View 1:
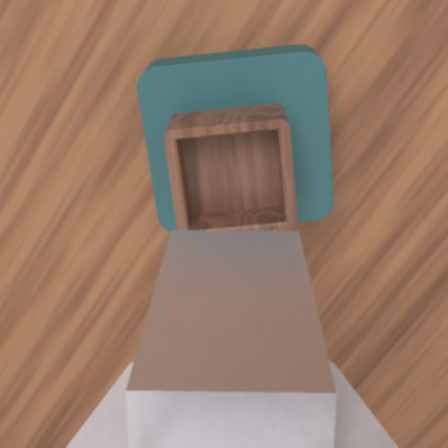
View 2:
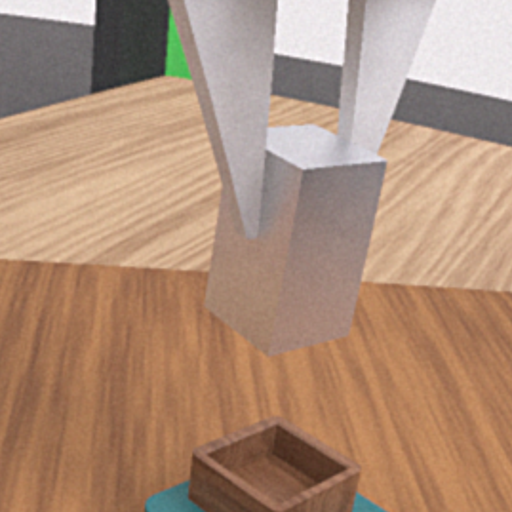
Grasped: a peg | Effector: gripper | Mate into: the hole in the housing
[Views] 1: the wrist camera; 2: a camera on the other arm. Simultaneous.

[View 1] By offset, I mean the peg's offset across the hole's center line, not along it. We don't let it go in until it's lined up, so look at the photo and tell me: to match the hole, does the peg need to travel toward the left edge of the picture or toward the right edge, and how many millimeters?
Toward the left edge, 0.8 mm
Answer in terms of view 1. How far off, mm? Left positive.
-0.8 mm
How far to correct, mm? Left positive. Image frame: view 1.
0.8 mm
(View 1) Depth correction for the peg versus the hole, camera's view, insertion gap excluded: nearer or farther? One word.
nearer
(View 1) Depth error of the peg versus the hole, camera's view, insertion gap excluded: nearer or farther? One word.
farther
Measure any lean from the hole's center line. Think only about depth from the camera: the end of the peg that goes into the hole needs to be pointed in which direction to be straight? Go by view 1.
Toward the camera
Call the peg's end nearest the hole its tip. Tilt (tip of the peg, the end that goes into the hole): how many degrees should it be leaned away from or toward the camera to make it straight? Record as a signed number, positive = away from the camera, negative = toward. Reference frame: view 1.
-4.0°
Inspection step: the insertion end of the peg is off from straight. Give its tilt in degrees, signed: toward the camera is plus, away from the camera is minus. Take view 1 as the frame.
-4.0°
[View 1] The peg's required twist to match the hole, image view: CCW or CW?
CCW
